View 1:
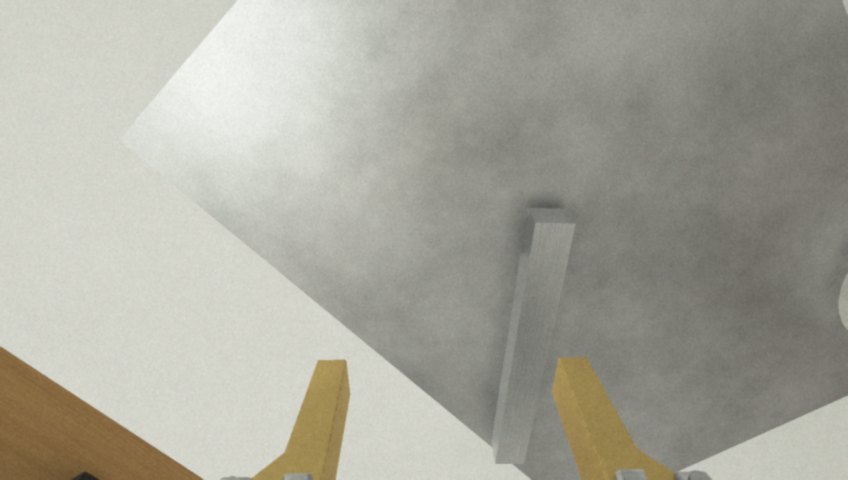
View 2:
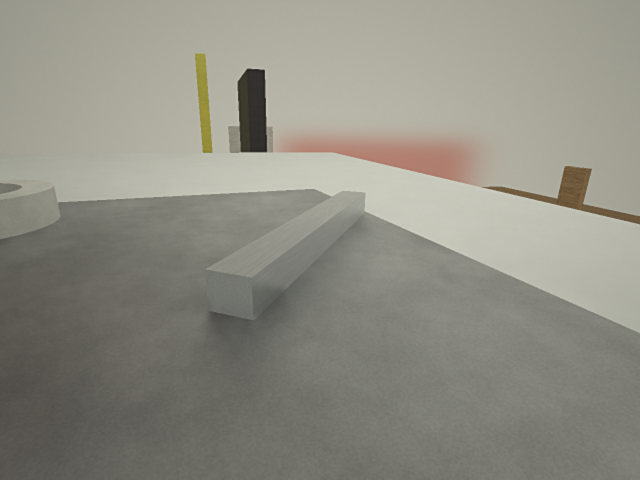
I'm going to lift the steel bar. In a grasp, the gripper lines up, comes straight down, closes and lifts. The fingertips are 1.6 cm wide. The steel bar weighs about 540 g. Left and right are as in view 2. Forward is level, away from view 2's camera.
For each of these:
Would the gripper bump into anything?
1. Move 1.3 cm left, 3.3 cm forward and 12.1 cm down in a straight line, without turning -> Yes
